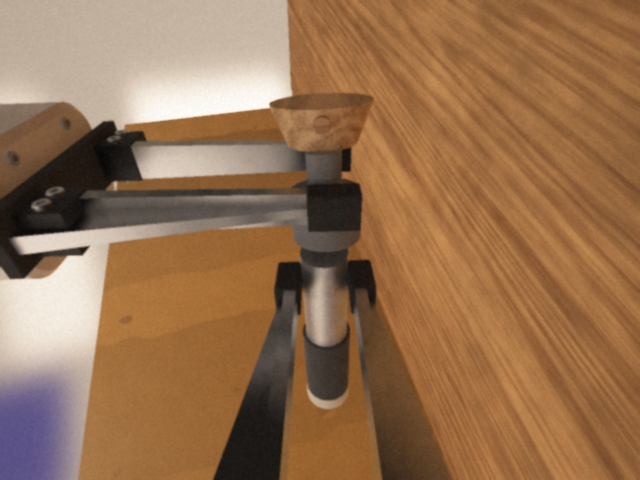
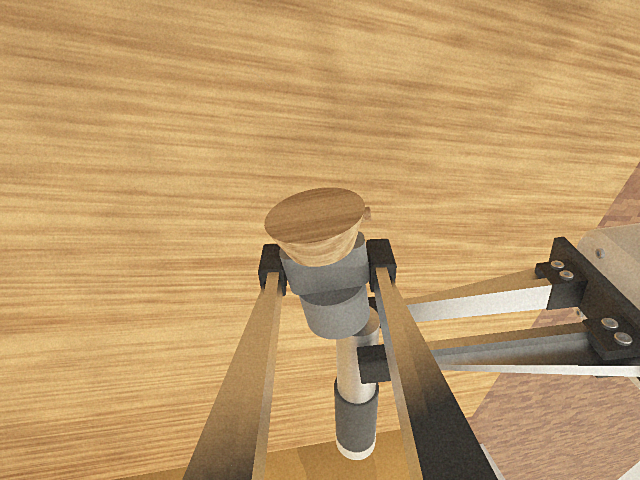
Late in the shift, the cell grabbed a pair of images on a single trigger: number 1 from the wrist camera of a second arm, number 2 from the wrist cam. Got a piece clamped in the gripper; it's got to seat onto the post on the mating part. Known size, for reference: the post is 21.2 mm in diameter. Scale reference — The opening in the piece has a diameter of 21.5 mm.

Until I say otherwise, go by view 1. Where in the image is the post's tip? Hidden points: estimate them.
(324, 251)

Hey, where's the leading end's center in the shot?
(327, 234)

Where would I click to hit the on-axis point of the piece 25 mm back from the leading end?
(324, 182)

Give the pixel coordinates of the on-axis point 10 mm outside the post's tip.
(323, 233)

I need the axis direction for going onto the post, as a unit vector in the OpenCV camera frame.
[0.03, 0.79, 0.61]

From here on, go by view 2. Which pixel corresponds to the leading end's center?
(338, 314)

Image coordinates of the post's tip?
(357, 319)

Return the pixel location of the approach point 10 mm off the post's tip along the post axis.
(357, 303)

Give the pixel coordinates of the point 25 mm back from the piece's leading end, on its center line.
(328, 275)

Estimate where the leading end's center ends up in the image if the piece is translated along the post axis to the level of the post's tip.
(338, 317)

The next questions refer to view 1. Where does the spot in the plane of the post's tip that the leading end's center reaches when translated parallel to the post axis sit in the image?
(327, 239)

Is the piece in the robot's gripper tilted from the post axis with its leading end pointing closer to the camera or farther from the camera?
Closer

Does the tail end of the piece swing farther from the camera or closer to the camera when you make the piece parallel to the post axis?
Closer

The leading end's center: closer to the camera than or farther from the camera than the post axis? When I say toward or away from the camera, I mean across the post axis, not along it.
Farther

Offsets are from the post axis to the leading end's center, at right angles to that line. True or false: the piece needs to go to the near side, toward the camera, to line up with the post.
True

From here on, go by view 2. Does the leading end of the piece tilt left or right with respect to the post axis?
Right

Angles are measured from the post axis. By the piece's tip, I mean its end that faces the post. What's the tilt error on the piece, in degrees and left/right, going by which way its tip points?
8° right
